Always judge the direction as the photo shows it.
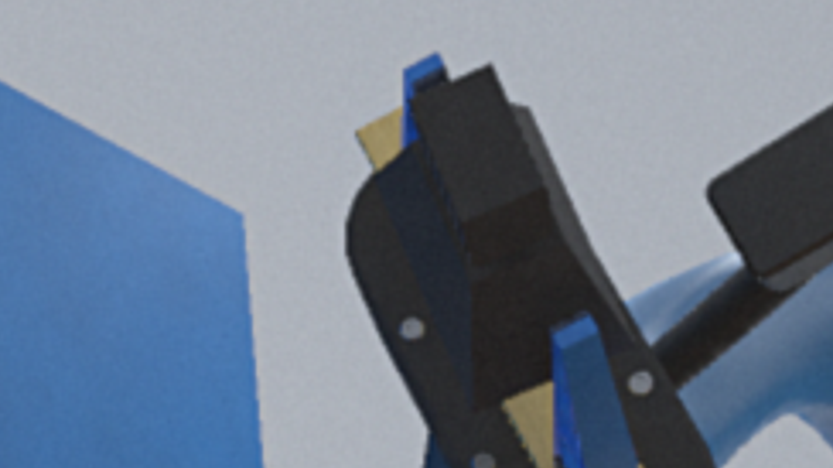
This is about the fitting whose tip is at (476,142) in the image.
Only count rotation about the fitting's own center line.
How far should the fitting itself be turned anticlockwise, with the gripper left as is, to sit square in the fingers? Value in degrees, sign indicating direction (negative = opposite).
5
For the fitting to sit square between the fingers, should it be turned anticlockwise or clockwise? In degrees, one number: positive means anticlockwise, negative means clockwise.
5
